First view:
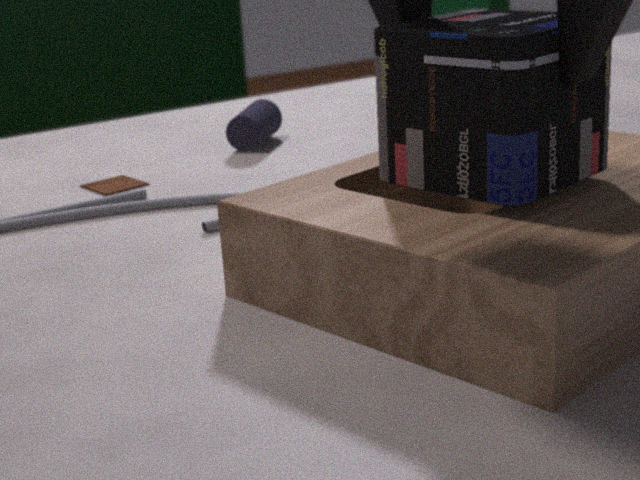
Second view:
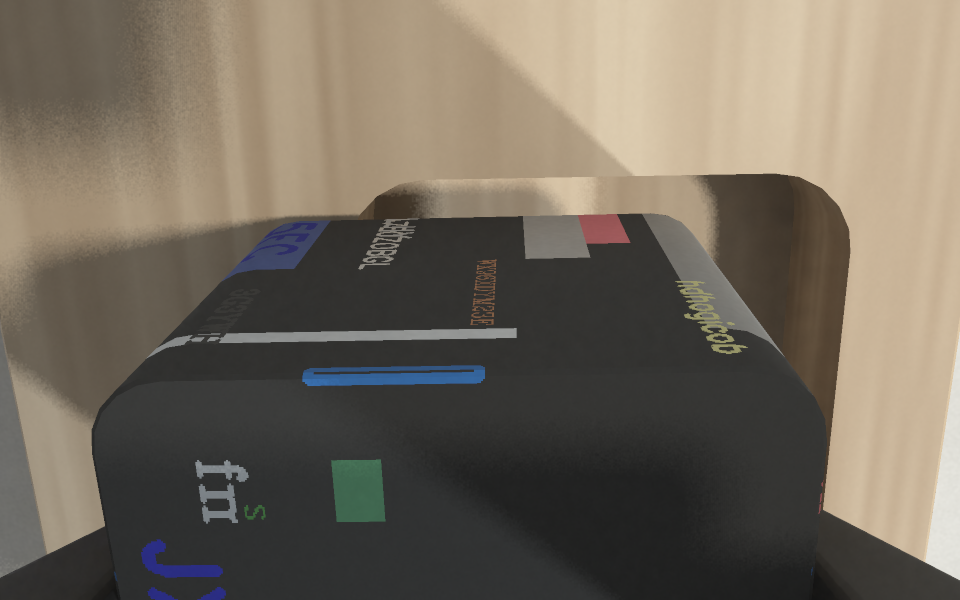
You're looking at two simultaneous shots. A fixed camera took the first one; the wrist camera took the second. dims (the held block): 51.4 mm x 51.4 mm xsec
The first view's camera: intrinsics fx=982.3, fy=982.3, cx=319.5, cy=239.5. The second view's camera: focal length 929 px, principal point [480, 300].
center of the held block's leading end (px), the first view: [492, 173]
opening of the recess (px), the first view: [455, 177]
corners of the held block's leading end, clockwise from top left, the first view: [371, 180], [474, 145], [614, 166], [516, 209]
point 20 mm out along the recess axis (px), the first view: [454, 113]
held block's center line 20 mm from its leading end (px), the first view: [492, 107]
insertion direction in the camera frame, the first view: [0.06, 0.94, 0.32]
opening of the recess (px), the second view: [594, 410]
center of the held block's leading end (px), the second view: [480, 422]
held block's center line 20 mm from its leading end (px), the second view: [475, 509]
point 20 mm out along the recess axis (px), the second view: [610, 493]
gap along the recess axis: 3.4 mm
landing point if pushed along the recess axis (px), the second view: [481, 410]
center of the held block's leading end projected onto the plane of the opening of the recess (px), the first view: [492, 184]
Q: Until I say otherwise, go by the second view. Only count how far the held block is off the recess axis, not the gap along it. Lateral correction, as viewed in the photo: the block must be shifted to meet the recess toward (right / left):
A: Right
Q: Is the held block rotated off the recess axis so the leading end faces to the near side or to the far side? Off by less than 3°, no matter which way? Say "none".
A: none
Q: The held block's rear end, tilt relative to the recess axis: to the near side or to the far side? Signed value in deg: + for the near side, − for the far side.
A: 0
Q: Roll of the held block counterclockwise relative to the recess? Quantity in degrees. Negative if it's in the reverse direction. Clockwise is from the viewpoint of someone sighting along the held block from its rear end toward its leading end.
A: 0
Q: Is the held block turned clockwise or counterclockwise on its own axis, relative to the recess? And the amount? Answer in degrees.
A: 0°
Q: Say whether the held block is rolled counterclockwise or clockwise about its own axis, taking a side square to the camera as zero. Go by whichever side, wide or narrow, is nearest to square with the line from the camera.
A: counterclockwise
